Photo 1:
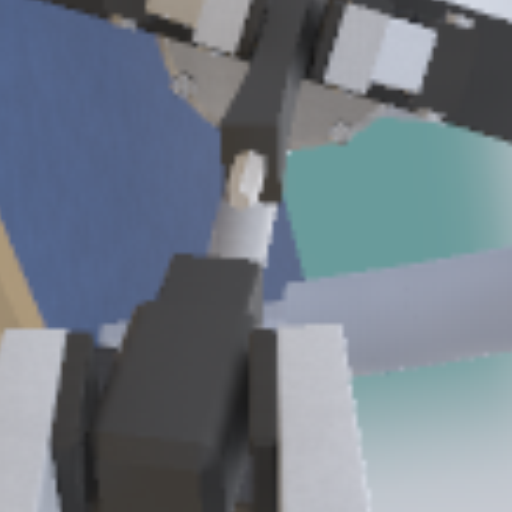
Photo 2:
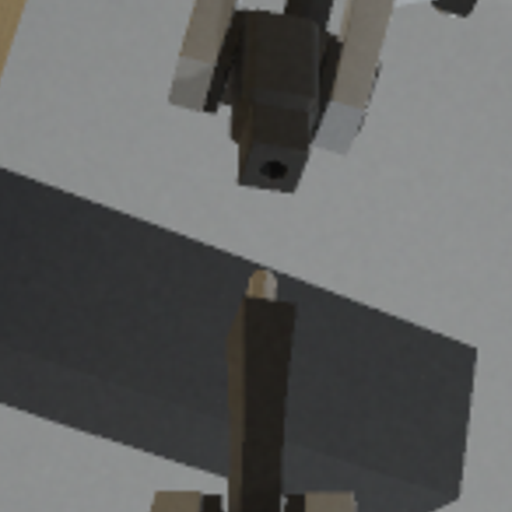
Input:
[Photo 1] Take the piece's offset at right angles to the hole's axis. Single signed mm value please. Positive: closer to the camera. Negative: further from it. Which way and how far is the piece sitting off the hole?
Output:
-3.6
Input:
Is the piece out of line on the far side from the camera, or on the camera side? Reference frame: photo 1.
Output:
On the far side from the camera, 3.6 mm.
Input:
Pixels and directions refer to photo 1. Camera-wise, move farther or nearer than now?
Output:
Nearer
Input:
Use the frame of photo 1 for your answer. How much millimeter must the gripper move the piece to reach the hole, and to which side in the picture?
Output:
1.0 mm to the right
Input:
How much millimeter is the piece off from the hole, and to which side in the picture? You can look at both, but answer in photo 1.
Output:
1.0 mm to the left
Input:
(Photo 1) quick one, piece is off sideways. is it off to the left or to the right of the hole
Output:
to the left
